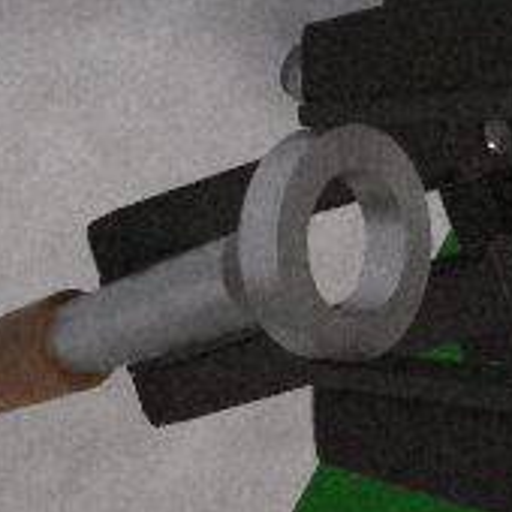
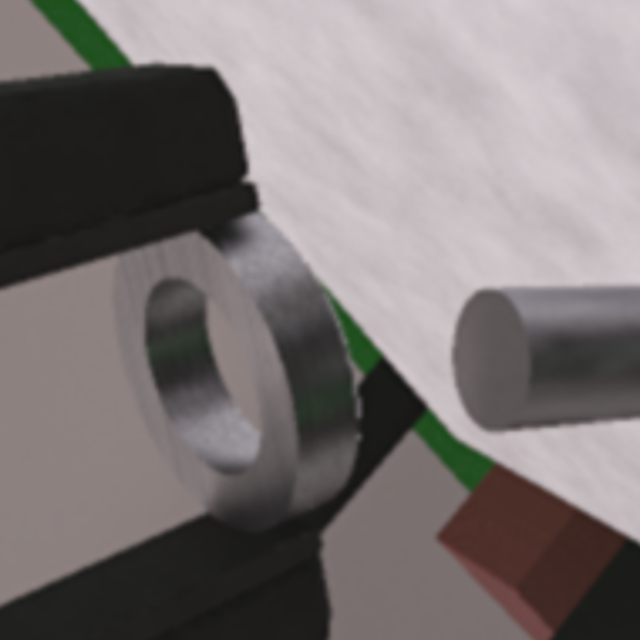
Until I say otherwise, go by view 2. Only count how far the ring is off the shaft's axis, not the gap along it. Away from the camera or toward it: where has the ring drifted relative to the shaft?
Away from it
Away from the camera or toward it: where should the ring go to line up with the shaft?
Toward it
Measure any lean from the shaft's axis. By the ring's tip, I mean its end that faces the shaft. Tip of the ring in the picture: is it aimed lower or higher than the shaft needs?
higher
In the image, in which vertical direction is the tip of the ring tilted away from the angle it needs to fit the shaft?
Up
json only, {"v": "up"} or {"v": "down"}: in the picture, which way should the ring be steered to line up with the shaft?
{"v": "down"}
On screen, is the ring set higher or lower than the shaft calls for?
higher
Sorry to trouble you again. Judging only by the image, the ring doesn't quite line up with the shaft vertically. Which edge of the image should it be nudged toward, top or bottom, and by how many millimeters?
Bottom, 1.2 mm
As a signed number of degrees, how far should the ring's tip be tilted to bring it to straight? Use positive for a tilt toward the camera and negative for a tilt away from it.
+6°
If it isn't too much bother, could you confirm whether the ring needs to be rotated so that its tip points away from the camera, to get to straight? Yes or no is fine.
No
